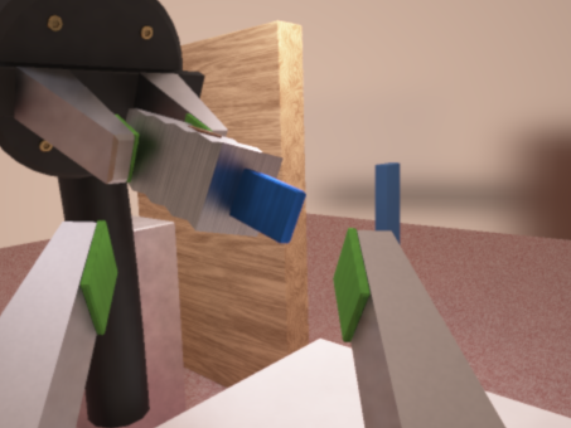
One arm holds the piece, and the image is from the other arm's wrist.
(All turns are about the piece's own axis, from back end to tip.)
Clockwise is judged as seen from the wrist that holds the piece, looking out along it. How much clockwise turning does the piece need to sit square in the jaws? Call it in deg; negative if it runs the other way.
14
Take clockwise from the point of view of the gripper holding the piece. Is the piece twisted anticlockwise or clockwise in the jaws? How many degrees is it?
anticlockwise, 14 deg
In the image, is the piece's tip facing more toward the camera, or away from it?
toward
